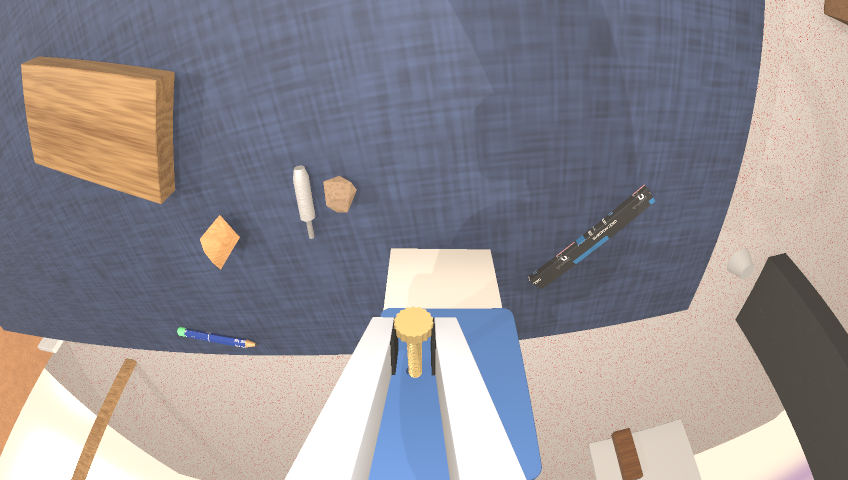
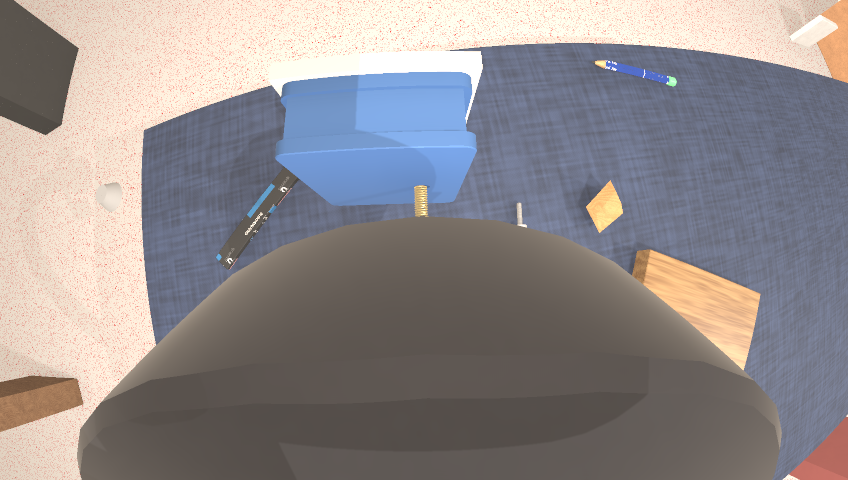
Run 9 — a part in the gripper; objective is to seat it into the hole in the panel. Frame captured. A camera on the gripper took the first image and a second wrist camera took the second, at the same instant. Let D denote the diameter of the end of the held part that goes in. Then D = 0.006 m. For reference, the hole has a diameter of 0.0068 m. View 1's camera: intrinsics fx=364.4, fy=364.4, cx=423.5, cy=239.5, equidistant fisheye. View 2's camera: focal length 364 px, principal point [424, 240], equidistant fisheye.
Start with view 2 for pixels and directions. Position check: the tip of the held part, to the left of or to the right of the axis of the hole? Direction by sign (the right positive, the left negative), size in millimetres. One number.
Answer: -0.8
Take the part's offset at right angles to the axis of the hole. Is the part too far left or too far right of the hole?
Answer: left
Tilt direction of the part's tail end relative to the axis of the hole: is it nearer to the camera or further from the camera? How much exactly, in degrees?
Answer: Nearer, 1°
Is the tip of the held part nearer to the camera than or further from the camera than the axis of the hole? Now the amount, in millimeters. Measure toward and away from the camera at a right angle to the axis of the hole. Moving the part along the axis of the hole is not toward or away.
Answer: Nearer, 0.8 mm
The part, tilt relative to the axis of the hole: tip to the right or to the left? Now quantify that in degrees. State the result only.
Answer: 0°
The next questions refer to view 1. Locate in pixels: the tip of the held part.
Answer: [415, 372]
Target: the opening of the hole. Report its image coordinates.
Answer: [413, 371]
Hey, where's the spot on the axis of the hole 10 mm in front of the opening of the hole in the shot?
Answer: [413, 358]
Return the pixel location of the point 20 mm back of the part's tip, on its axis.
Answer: [414, 346]
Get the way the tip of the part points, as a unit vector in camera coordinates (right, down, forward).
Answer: [0.00, 0.79, 0.62]
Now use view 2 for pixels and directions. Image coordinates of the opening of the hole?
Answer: [422, 186]
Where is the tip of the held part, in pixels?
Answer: [420, 186]
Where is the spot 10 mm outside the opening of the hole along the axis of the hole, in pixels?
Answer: [422, 208]
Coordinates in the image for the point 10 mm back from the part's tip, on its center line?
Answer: [421, 208]
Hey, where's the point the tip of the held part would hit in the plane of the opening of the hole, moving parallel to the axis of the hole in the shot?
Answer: [420, 186]
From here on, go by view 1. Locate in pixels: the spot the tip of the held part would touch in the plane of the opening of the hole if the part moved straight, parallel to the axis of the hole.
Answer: [415, 372]
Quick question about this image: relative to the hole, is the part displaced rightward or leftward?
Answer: It's displaced rightward.
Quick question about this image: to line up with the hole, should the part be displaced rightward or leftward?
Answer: It should be displaced leftward.
